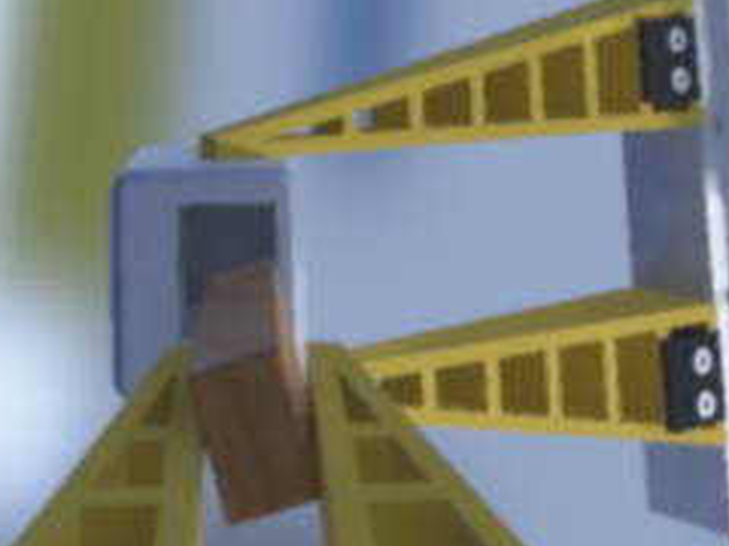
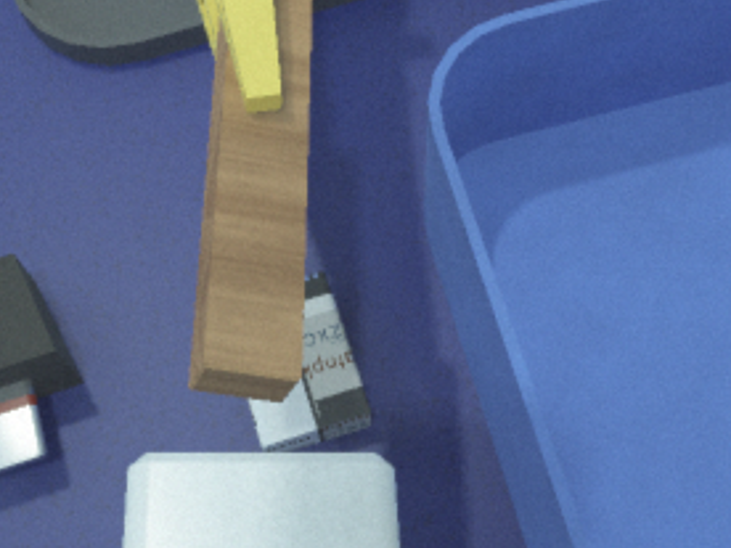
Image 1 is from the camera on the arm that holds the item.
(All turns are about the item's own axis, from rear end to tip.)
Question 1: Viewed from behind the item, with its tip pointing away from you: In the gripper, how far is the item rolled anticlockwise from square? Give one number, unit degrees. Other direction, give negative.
15
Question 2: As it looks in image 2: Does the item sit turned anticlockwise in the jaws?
No
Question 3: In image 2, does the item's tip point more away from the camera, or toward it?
Toward
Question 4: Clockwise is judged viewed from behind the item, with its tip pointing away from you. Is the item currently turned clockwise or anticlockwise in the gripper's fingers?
Anticlockwise
